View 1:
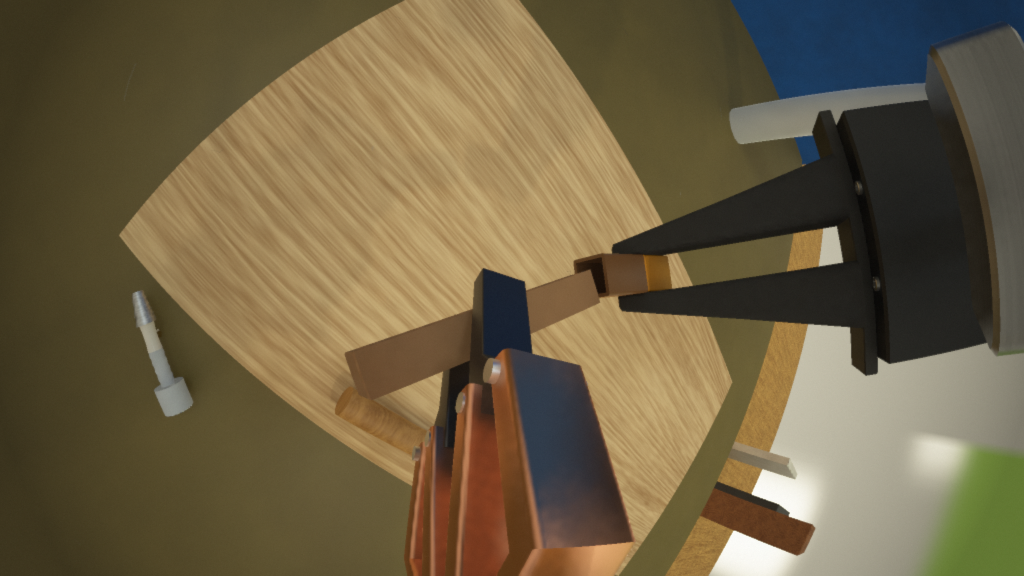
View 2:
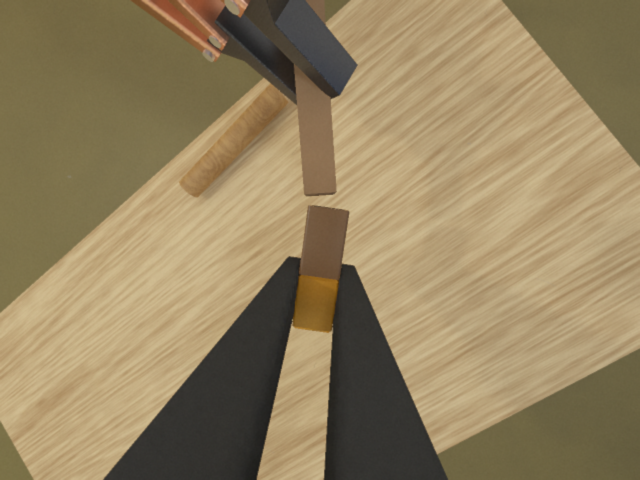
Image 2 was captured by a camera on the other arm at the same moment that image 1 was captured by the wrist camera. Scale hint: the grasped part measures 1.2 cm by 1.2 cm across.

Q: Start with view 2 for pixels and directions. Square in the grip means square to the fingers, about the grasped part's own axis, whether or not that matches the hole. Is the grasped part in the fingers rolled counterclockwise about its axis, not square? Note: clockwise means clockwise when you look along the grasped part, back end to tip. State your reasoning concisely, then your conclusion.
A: Across its tip, its midline runs from [305, 196] to [334, 194]
Square in the fingers, that would run from [307, 195] to [332, 194]
So it's rolled about 27° clockwise
So: no
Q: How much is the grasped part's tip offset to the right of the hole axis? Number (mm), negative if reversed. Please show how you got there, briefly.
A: Tip at [320, 195], hole at [328, 207]
Gap along the axis ≈ 4.4 mm
Pushed straight in, it lands at [318, 206]
Its miss has a component of 10.2 px left
Scale that way ≈ 2.6 px/mm
Offset = 10.2 / 2.6 = 3.9 mm
So: -3.9
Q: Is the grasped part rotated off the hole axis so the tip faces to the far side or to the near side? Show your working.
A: If it were straight, the grasped part would be seen about 90° from end-on
It's seen about 92° from end-on
Its back end leans 92 - 90 = 2° to the far side, so its tip points to the near side
So: near side
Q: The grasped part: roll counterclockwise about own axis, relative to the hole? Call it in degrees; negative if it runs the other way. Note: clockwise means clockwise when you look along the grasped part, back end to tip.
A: +3
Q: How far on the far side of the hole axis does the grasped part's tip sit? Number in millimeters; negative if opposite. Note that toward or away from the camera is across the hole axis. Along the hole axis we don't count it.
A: +0.1
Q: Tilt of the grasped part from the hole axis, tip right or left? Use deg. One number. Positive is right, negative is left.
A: +12
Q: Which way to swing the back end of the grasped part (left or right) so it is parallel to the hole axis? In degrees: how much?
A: 12 deg right
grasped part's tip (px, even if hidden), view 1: [584, 288]
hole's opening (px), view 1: [590, 277]
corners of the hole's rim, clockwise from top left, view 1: [575, 263], [601, 257], [606, 292], [580, 296]
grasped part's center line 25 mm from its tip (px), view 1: [532, 309]
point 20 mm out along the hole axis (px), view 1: [551, 278]
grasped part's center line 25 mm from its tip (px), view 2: [315, 127]
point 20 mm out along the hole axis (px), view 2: [336, 154]
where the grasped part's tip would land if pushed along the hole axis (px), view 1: [592, 288]
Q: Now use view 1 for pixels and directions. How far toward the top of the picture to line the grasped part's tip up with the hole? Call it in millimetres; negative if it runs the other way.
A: +3.9
